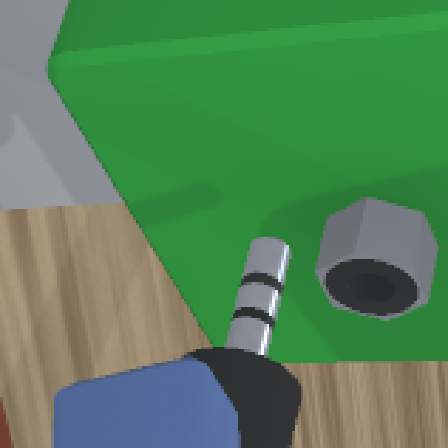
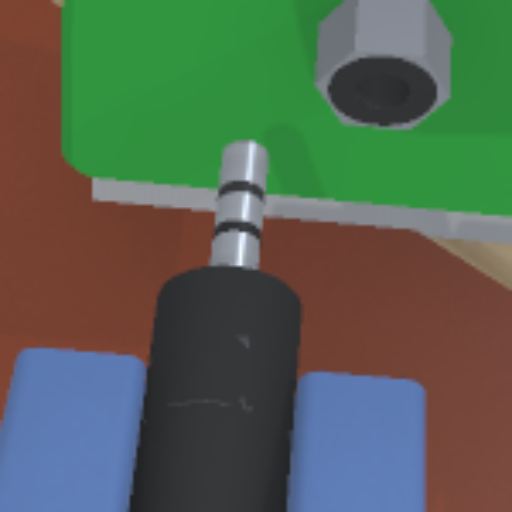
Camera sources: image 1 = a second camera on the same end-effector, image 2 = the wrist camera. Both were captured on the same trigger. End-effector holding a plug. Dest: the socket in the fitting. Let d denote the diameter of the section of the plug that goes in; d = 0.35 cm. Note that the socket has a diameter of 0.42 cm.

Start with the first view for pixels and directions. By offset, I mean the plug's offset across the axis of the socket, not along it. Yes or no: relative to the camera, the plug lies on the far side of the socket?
No
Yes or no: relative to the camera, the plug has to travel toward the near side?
No
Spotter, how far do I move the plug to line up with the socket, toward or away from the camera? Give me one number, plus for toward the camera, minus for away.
-6.6 mm
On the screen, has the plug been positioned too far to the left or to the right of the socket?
It has been positioned too far to the left.
